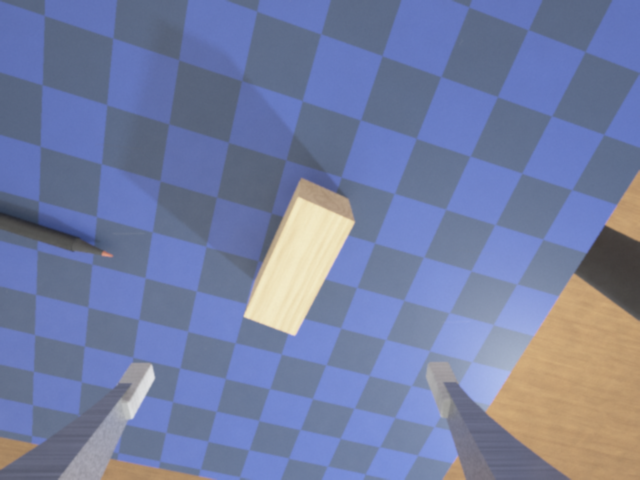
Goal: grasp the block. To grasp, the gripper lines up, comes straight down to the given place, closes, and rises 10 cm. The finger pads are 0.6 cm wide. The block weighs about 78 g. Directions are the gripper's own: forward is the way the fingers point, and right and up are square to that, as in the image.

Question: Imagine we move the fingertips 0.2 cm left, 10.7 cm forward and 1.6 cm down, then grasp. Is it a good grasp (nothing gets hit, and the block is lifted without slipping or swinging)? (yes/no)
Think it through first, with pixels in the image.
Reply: Open fingertips: (217, 276) and (377, 276)
Their height above the table: 1.6 cm
Way in: clear.
The fingers overlap it by 2.9 cm from their tips.
Width at the pads: 3.8 cm
Once gripped, the pads press on it about 20° from head-on.
Weight: about 78 g
Center of mass: (298, 255), 2.1 cm horizontally from the middle of where it's gripped
The pads can hold that.
Answer: yes
